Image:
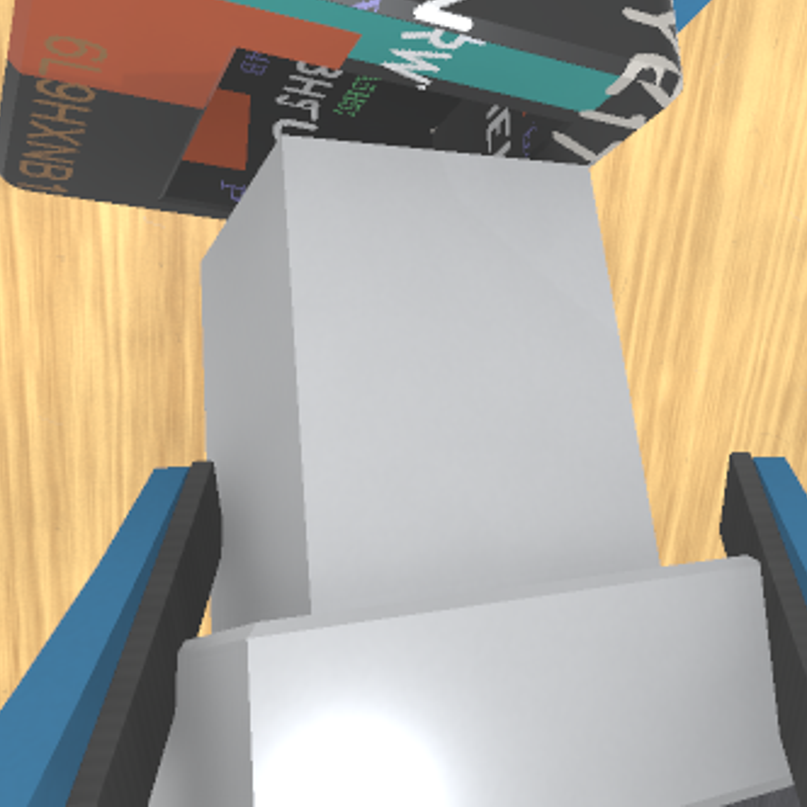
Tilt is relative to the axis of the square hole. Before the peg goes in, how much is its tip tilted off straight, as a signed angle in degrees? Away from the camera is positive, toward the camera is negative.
-2°

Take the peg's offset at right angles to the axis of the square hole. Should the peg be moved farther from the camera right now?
No

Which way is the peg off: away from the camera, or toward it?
away

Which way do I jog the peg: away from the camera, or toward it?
toward

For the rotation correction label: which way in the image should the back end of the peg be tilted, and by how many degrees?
Left, 5°

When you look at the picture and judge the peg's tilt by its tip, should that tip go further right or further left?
The tip should go further right.

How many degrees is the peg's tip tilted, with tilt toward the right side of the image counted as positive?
-5°

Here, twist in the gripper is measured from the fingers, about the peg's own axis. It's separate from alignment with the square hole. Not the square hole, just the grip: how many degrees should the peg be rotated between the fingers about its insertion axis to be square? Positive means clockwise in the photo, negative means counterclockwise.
-26°

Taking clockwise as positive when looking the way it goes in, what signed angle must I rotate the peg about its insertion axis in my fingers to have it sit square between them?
-26°

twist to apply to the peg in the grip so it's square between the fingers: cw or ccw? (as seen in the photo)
ccw

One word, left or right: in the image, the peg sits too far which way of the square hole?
right

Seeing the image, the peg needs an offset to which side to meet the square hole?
The left
